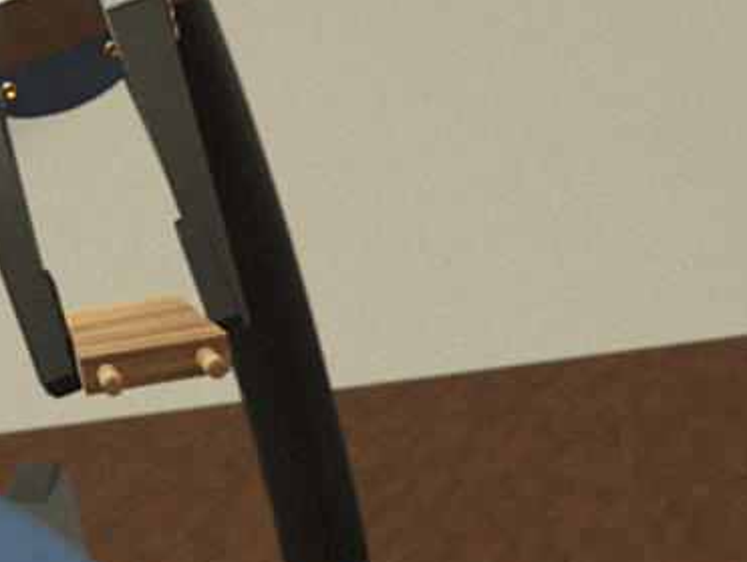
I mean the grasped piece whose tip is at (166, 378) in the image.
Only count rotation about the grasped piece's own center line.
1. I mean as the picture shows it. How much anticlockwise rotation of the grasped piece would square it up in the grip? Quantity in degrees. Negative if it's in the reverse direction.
12

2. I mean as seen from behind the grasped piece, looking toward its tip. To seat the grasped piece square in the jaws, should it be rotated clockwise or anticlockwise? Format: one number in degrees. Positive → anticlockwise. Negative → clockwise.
-12

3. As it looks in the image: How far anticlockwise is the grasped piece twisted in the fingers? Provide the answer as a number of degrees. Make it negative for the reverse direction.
-12

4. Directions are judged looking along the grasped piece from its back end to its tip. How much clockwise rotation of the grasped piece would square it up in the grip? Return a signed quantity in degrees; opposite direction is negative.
12
